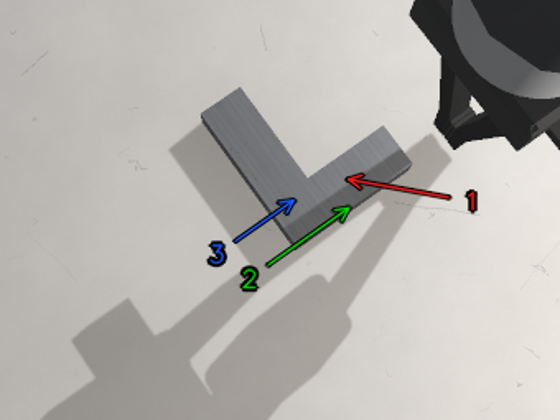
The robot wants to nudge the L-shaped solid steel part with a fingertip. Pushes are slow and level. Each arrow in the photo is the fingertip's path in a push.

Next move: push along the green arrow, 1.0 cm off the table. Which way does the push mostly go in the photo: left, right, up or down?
right

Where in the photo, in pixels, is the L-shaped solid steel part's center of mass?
(300, 170)

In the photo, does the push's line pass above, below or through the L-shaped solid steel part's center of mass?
Below it

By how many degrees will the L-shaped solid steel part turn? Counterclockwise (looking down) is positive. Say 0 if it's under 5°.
37
